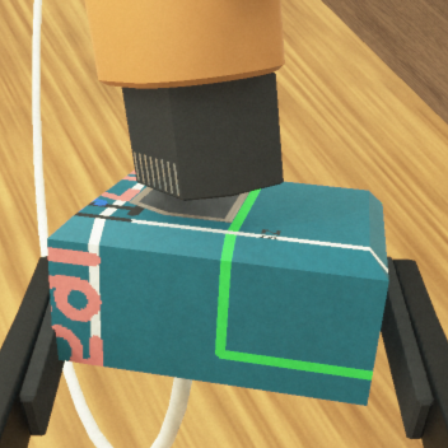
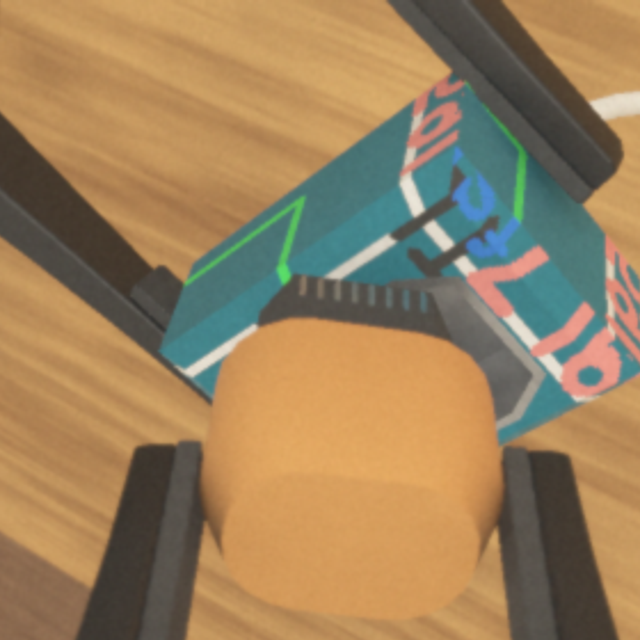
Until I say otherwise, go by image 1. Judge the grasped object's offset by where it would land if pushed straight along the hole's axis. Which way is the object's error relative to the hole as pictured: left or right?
Right

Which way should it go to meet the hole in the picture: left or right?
Left

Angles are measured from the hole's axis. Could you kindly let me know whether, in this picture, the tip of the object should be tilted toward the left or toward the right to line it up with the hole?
The tip should be tilted toward the left.

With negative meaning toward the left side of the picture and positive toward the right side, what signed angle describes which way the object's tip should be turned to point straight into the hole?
-9.3°

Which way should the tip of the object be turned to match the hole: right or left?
Left

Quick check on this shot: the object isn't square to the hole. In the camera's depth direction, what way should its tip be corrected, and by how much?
Away from the camera, 2.0°

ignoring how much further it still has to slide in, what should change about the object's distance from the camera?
make it farther

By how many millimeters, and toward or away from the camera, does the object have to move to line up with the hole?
10.3 mm away from the camera.
